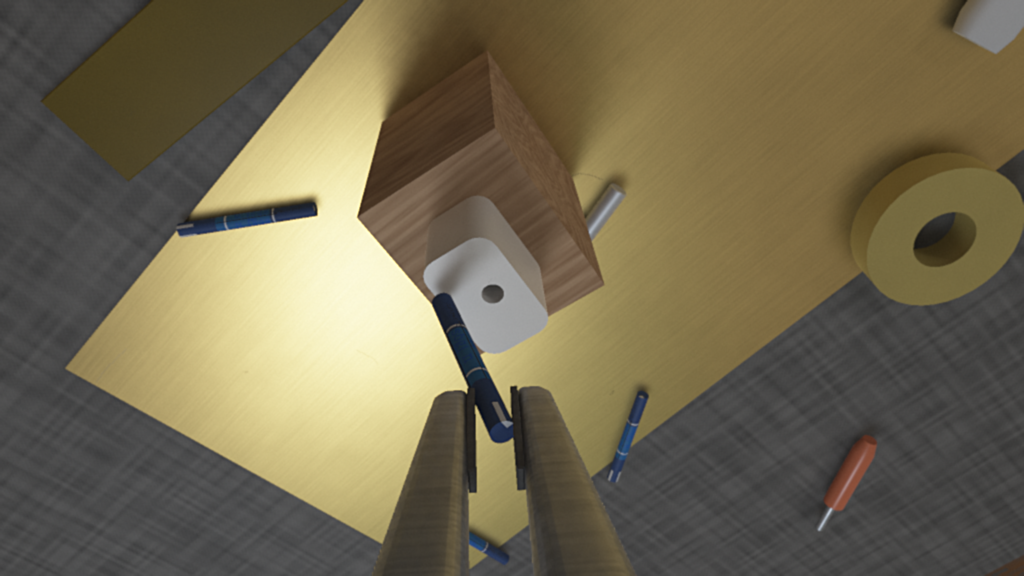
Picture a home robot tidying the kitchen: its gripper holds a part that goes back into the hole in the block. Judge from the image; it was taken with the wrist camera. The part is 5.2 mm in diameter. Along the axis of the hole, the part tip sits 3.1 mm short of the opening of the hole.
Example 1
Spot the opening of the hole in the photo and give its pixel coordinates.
(492, 293)

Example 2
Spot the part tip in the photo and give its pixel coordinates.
(442, 302)

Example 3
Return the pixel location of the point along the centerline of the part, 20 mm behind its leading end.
(462, 346)

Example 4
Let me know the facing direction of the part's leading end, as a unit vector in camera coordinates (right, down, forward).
[-0.30, -0.47, 0.83]

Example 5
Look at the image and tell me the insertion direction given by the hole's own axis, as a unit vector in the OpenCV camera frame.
[-0.05, -0.53, 0.85]

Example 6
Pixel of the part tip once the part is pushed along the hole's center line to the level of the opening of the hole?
(442, 295)

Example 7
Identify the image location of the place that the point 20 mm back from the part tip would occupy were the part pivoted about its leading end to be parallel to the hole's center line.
(439, 351)

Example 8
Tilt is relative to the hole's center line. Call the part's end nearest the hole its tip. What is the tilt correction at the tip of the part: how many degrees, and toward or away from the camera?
2° toward the camera

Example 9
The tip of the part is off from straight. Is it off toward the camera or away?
away

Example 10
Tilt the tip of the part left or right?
Right

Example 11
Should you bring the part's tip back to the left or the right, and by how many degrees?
The right, 15°
